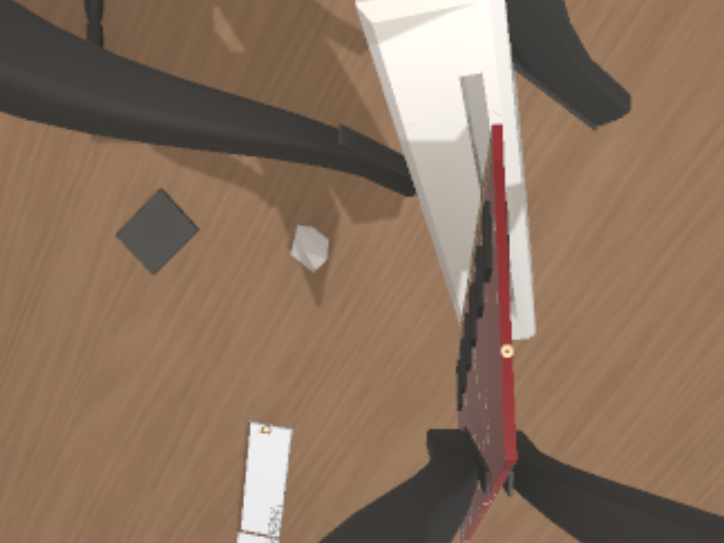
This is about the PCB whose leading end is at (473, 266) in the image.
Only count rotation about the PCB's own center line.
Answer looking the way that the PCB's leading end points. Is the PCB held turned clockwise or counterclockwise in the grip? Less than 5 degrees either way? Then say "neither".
neither
